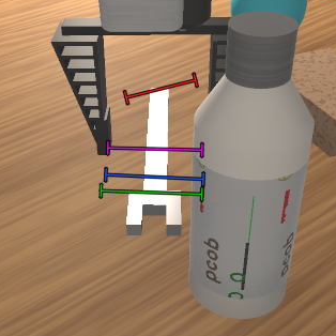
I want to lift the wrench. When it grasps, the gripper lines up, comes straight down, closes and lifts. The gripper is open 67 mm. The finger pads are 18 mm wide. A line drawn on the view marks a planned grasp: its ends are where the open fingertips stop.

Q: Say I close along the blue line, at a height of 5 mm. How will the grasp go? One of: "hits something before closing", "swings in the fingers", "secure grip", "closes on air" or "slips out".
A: secure grip
